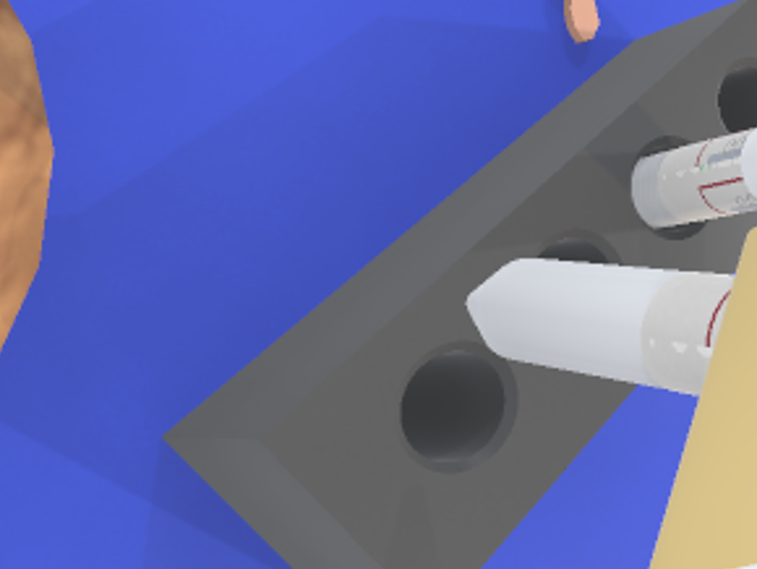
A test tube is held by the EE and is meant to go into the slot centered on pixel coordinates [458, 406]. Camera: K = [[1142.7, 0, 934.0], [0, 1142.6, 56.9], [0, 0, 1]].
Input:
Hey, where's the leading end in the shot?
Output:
(477, 302)
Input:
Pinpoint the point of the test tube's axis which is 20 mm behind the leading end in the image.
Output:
(568, 314)
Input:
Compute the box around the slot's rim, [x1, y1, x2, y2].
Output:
[404, 351, 509, 462]
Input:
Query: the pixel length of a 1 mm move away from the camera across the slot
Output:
7.3
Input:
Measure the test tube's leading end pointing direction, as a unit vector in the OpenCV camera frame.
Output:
[-0.78, 0.06, 0.63]
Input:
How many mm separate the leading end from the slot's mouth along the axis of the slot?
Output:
14.1 mm
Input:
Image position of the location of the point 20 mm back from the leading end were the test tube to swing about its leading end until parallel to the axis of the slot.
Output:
(560, 290)
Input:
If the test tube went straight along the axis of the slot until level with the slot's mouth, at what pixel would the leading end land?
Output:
(427, 309)
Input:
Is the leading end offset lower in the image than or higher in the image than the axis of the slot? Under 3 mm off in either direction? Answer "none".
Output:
higher
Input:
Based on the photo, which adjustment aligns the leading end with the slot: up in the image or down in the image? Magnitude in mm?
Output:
13.1 mm down
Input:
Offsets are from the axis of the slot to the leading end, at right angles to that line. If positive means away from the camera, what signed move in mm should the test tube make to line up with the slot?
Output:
+4.5 mm
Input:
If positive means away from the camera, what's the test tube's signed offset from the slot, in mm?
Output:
-4.5 mm
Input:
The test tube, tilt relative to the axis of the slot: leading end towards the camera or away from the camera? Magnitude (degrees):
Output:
3° towards
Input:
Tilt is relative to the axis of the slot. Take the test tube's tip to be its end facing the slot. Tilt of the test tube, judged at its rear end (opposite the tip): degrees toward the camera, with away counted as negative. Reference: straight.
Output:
-3°
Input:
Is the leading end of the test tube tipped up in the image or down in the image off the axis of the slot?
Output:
up
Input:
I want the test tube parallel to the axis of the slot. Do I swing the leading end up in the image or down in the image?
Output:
down
